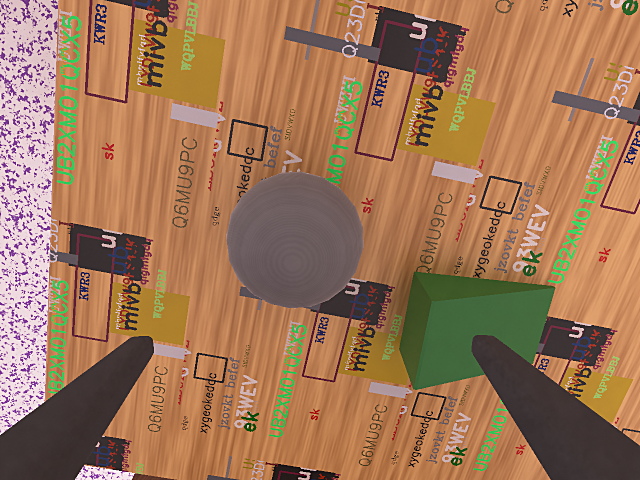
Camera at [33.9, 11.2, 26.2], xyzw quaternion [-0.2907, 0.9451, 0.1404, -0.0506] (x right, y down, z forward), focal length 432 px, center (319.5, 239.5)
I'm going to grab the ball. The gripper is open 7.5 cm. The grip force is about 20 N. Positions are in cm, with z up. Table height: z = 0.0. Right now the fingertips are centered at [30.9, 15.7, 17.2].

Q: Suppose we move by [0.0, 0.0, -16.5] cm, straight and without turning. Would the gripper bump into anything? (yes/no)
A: yes

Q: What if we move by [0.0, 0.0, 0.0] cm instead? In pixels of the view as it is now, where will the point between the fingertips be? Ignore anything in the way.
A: [312, 346]

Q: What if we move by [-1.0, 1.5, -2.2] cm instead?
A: [313, 360]

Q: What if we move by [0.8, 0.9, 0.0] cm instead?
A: [265, 356]

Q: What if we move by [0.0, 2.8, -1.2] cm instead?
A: [257, 397]

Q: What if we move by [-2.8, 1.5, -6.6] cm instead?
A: [349, 319]

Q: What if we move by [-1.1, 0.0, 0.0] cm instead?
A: [351, 367]

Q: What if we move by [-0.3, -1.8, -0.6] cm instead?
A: [368, 282]

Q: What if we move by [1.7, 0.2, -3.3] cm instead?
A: [264, 265]
